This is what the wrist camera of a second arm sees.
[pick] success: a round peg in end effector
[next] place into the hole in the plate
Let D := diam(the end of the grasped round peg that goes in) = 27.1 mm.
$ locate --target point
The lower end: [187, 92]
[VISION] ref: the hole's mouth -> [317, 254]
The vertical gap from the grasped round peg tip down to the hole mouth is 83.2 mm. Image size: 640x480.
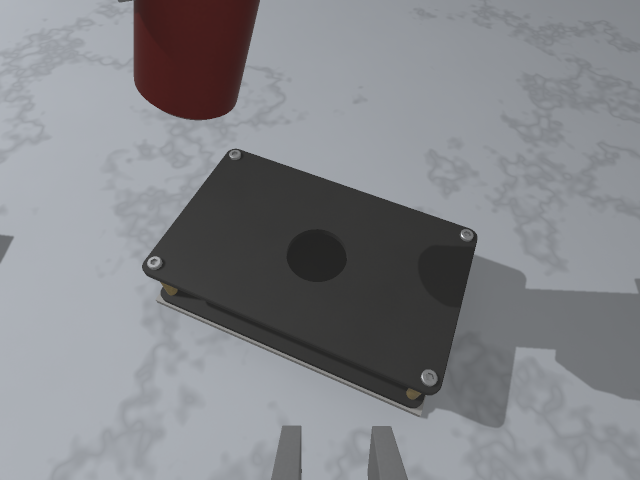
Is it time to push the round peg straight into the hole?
Not yet. Tilt the round peg's top 18.5 degrees to the left, pivoting on its lower end. Move the round peg 38 mm to the right and 9 mm toward the viewer. Then push it straight in.
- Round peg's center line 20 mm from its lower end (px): [195, 22]
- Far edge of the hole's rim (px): [312, 229]
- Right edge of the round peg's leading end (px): [229, 100]
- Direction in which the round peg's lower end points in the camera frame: [-0.34, 0.57, 0.75]
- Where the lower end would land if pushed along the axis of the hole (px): [231, 247]
